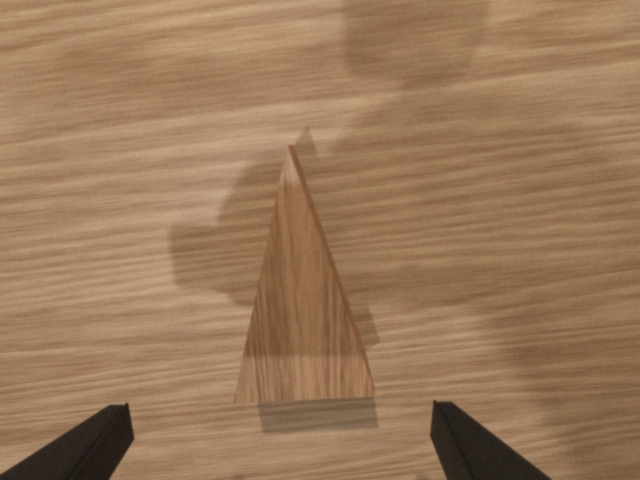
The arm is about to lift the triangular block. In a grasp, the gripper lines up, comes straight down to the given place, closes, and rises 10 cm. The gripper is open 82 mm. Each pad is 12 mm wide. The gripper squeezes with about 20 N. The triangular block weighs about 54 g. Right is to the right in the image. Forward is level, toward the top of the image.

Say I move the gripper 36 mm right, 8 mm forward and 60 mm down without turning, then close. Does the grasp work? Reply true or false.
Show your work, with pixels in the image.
Open fingertips: (282, 298) and (470, 297)
Their height above the table: 10 mm
Way in: a finger hits the triangular block at (276, 308).
Answer: false

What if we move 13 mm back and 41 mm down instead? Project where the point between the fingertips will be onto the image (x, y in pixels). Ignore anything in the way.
(292, 367)
